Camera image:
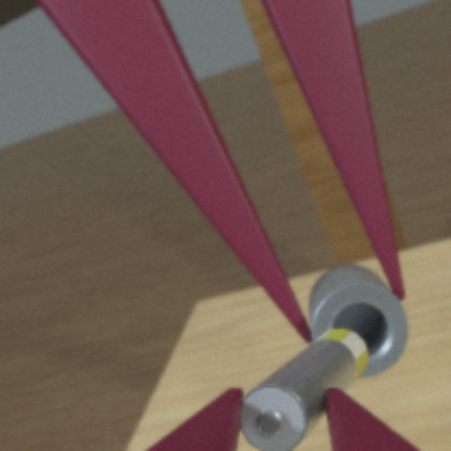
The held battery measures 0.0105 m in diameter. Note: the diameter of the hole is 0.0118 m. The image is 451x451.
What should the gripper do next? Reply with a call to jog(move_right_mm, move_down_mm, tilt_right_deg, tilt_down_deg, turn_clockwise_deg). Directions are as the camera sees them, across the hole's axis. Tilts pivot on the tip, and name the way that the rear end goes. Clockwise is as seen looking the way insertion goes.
jog(5.1, -1.3, 16, 0, 0)
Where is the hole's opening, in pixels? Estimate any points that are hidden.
[360, 331]
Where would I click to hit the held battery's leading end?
[341, 355]
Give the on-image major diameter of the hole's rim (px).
57 px
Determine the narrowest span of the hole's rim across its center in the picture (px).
55 px
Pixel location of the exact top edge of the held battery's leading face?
[341, 329]
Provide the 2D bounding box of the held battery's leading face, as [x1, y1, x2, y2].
[315, 329, 367, 381]
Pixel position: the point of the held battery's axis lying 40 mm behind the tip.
[279, 412]
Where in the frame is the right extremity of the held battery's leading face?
[367, 357]
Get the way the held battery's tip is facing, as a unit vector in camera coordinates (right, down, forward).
[0.27, -0.26, 0.93]
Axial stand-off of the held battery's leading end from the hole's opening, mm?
Hard to tell when looking along the axis: roughly 5 to 24 mm. A look from the side would help.
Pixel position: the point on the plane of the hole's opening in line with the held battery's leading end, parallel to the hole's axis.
[335, 337]
